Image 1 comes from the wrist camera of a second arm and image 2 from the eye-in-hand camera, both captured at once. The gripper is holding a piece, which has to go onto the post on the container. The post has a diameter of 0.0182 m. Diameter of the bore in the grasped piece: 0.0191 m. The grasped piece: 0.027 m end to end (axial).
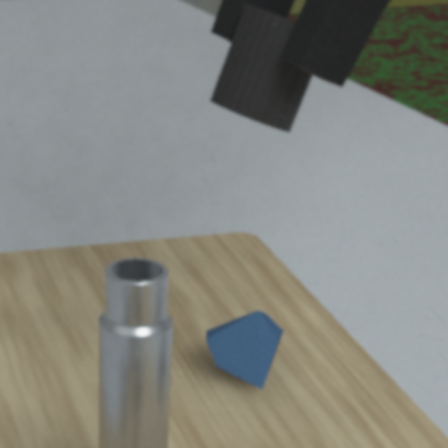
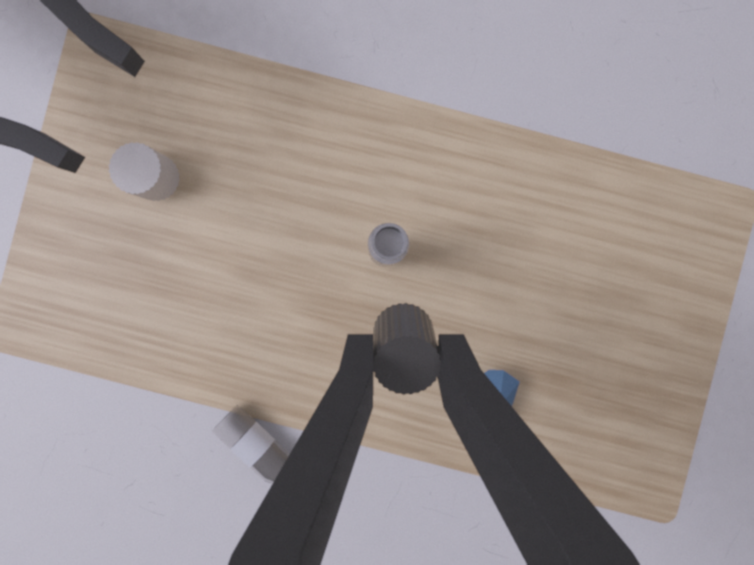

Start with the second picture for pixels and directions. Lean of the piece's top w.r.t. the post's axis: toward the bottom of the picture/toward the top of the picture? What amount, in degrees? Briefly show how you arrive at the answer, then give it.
Lower end at (403, 329)
20 mm back along its center line: (405, 355)
If it were straight, that would be at (406, 336)
The difference has a component of 19.8 px toward the bottom of the picture
At about 2.71 px/mm, that's 19.8 / 2.71 = 7.3 mm
Its top leans asin(7.3 / 20) = 21° that way, so its lower end points toward the top of the picture
So: Down, 21°
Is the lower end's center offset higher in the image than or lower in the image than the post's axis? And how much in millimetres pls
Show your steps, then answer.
Lower end at (403, 329), post at (389, 241)
Gap along the axis ≈ 37.6 mm
Pushed straight on, it lands at (398, 320)
Its miss has a component of 79.5 px toward the bottom of the picture
Scale that way ≈ 2.04 px/mm
Offset = 79.5 / 2.04 = 39.0 mm
So: Lower, 39.0 mm
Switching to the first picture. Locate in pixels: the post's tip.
(136, 269)
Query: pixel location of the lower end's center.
(250, 116)
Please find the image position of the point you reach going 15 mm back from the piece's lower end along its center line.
(270, 64)
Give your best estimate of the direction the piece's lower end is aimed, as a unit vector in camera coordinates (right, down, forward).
[-0.35, 0.87, 0.34]
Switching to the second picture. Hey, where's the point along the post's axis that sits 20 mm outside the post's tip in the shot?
(391, 238)
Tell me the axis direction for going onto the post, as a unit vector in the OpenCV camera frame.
[-0.01, 0.00, 1.00]
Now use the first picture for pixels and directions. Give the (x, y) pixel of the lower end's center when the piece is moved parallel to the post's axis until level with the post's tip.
(240, 240)
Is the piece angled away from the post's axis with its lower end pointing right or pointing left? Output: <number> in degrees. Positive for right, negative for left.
-18
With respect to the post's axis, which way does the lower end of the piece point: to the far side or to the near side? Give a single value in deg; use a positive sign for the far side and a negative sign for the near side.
-12
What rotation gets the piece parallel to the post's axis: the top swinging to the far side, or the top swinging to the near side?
Near side
